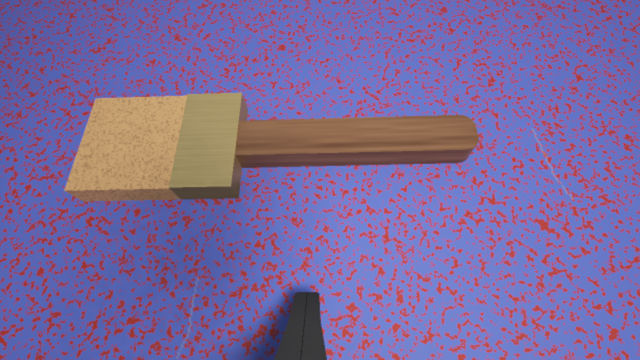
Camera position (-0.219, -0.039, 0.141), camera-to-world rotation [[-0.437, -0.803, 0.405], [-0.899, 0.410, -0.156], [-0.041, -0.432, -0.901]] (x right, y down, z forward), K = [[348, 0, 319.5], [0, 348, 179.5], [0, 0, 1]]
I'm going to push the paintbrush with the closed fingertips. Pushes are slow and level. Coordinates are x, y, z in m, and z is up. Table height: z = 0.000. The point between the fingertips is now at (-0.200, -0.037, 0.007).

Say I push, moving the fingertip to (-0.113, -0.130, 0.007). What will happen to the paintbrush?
It slides, and turns counterclockwise by about 30° (seen from above).

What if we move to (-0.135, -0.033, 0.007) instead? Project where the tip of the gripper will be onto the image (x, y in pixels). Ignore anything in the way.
(237, 165)

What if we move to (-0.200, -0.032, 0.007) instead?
(295, 304)

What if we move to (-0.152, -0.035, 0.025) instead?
(245, 175)

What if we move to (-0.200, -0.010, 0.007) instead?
(239, 333)
